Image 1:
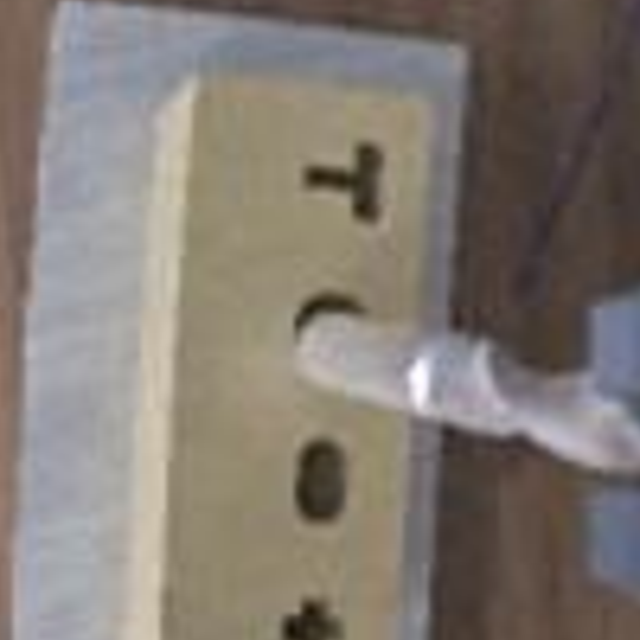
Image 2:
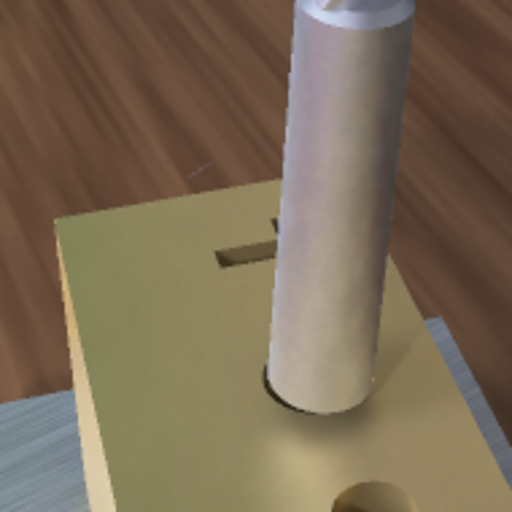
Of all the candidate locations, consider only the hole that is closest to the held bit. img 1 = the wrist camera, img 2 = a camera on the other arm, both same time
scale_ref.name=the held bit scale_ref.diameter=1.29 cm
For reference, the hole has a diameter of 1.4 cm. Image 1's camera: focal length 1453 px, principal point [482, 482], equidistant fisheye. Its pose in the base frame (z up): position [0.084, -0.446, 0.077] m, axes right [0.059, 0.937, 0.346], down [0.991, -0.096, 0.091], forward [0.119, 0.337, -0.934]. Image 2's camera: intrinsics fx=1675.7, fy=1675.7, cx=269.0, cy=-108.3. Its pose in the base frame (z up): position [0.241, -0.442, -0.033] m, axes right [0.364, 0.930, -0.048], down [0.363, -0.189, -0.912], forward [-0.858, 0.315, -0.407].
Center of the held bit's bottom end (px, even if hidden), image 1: [329, 348]
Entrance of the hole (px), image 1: [331, 330]
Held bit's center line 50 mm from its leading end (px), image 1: [443, 374]
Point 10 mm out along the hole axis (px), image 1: [346, 329]
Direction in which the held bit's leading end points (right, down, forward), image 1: [-0.43, -0.16, 0.89]
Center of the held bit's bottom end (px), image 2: [319, 382]
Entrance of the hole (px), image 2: [318, 374]
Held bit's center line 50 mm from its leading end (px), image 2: [352, 32]
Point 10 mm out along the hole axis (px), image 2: [315, 309]
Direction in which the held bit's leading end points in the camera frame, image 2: [-0.06, 0.89, 0.44]
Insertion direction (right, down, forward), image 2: [0.05, 0.91, 0.41]
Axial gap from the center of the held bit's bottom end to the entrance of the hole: 1.6 mm
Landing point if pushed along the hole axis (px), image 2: [320, 393]
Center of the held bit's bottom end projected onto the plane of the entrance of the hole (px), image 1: [326, 348]
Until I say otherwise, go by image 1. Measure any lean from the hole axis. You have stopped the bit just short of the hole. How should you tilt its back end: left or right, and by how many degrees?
Left, 5°
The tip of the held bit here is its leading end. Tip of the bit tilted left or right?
Left
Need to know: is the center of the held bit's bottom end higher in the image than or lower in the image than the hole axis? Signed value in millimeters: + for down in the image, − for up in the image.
3.3
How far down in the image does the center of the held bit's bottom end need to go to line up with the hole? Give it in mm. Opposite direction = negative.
-3.3
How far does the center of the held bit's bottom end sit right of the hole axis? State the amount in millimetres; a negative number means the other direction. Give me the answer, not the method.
-0.9
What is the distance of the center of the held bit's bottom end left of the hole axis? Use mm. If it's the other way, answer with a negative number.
0.9
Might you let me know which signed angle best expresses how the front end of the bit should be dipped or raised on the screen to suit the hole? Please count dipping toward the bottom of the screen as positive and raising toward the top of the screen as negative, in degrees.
+4°
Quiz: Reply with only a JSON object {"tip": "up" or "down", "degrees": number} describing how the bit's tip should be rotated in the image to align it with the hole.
{"tip": "down", "degrees": 4}
